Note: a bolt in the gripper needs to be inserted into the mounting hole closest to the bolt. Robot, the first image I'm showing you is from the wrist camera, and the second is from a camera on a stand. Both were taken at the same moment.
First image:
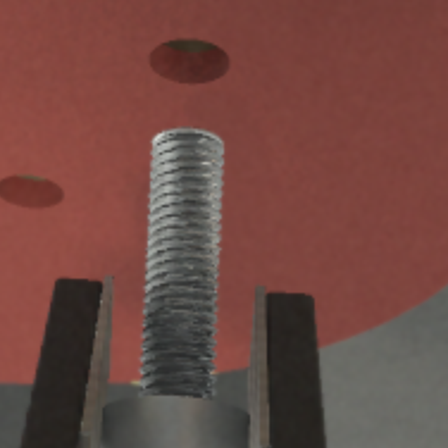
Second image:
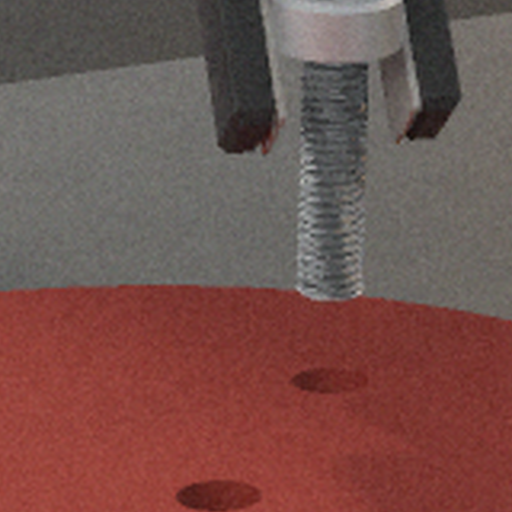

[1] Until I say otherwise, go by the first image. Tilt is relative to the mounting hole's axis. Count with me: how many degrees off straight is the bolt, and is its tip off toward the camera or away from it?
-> 5.7 degrees, toward the camera.
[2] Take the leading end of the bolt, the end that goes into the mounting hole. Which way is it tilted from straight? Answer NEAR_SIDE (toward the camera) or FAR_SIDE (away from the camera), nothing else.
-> NEAR_SIDE
